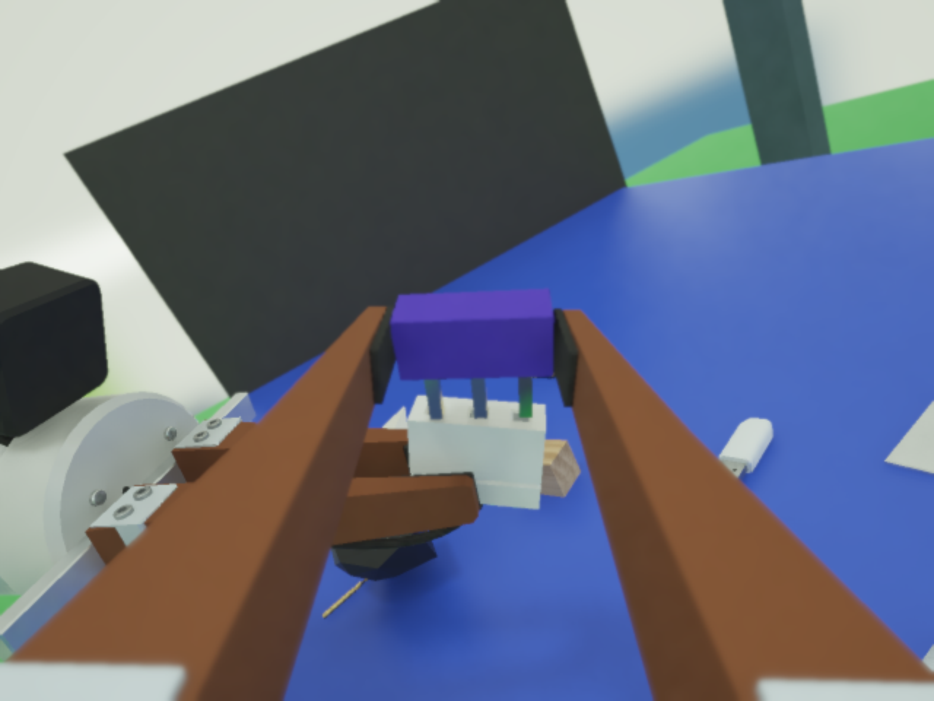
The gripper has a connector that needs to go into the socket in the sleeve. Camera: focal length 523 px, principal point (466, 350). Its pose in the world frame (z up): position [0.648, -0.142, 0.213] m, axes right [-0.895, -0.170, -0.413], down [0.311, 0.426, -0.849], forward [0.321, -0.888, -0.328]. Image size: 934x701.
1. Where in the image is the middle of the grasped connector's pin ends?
(481, 414)
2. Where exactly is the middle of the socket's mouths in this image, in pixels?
(478, 412)
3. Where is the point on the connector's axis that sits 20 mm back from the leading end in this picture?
(475, 353)
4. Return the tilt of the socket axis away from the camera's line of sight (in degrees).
58
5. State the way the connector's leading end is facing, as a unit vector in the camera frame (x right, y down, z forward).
[0.08, 0.82, 0.57]
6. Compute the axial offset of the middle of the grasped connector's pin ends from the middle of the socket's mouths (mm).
2.2
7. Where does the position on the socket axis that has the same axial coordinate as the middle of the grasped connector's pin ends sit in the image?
(478, 405)
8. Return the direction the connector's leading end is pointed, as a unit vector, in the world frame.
[0.36, -0.17, -0.92]
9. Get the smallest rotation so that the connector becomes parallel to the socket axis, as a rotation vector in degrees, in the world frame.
[9, -4, 4]
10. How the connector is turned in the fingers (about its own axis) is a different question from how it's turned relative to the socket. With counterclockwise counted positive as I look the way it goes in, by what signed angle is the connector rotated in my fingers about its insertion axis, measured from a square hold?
-2°
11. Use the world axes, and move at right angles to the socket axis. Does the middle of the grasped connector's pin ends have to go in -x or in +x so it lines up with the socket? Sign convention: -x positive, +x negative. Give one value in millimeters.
-1.3
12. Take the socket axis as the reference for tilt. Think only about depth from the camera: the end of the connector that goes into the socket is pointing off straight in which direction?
Away from the camera
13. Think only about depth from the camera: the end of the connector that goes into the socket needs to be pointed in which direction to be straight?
Toward the camera
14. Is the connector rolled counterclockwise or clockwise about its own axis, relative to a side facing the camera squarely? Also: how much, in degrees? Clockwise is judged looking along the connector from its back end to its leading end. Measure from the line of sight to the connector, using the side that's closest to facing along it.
6° clockwise
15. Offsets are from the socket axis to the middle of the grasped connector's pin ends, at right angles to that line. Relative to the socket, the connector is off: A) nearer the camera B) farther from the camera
A
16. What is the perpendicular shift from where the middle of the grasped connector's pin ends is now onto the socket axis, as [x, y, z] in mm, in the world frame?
[1.3, -4.2, 0.6]
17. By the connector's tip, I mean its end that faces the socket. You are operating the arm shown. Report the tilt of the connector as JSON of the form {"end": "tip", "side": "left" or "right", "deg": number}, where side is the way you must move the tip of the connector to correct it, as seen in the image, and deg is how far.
{"end": "tip", "side": "left", "deg": 5}
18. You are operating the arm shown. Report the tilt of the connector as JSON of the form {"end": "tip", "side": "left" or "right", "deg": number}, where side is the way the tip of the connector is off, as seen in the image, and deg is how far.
{"end": "tip", "side": "right", "deg": 5}
